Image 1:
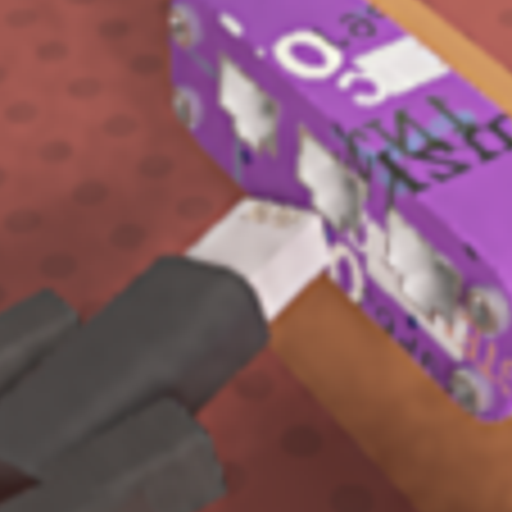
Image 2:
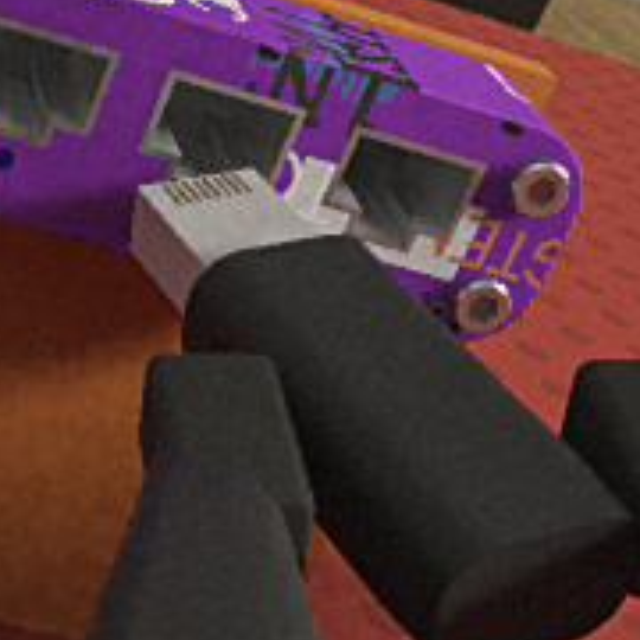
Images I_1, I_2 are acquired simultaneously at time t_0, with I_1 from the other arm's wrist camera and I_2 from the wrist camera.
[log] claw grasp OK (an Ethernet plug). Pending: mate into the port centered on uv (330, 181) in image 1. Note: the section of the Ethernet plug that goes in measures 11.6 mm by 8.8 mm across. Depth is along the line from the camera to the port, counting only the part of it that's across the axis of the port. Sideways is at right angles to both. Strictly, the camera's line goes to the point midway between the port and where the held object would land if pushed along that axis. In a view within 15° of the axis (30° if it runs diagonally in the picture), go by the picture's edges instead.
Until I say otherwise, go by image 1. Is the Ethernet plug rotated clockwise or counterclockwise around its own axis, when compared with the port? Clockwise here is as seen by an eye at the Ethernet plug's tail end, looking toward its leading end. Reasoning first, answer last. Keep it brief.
Across its leading end, its midline runs from (281, 198) to (297, 257)
Matched to the port, that would run from (289, 201) to (288, 254)
So it's rolled about 17° counterclockwise
So: Counterclockwise

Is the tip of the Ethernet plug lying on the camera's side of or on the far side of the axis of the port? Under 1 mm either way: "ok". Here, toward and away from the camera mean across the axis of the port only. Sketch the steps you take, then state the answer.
Image 1: leading end at (289, 228), port at (330, 181)
Image 2: leading end at (190, 207), port at (222, 131)
Let g be the gap along the axis, d the offset away from image 1's camera, and s the offset downward in image 1
s ≈ 3.1 mm
In image 1 it looks 6.8 mm out along the axis: 0.88 g + 0.47 d = 6.8
In image 2 it looks -5.6 mm across the axis (right is positive): -1.0 d + 0.01 s = -5.6
Solving: g = 4.7 mm, d = 5.6 mm
So: Far side

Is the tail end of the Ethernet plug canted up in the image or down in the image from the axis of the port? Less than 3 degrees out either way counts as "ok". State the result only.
Down

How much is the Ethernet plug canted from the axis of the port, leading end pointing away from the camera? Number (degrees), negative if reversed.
12
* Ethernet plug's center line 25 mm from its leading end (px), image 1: (162, 348)
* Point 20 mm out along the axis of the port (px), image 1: (190, 243)
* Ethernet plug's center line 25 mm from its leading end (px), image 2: (334, 368)
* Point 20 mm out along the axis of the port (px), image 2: (269, 224)
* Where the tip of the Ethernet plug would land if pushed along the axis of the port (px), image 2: (181, 186)
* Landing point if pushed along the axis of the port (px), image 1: (320, 214)

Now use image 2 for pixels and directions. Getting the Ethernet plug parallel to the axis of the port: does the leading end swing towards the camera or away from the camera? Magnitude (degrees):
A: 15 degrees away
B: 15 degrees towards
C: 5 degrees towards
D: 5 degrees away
A

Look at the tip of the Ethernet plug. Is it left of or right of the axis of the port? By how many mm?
5.5 mm left

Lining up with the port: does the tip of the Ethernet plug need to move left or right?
Right
